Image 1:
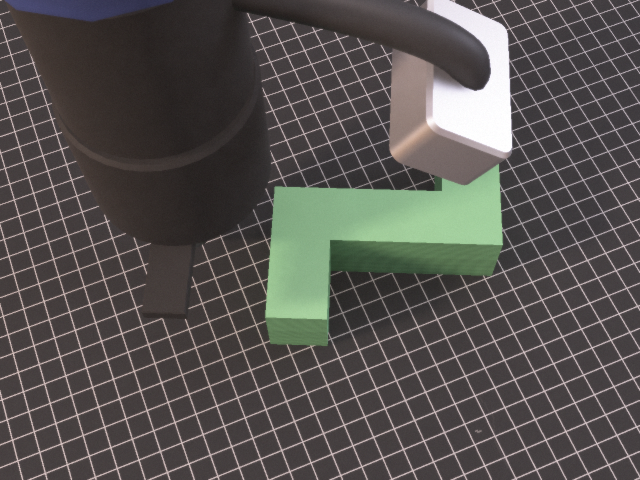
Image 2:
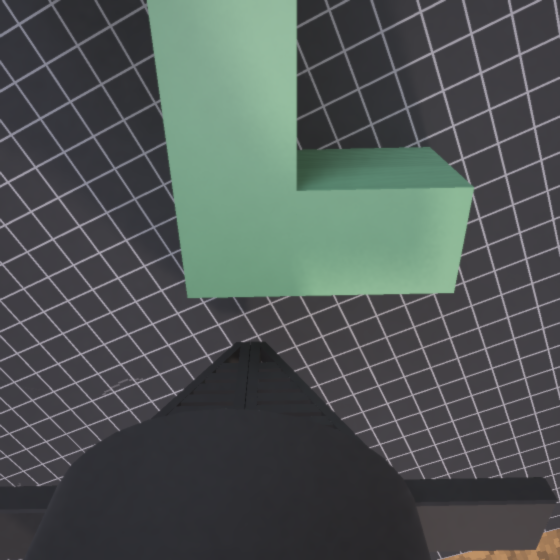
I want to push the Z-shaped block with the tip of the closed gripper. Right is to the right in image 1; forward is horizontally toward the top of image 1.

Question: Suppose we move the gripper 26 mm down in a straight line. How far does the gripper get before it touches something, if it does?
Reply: About 9 mm
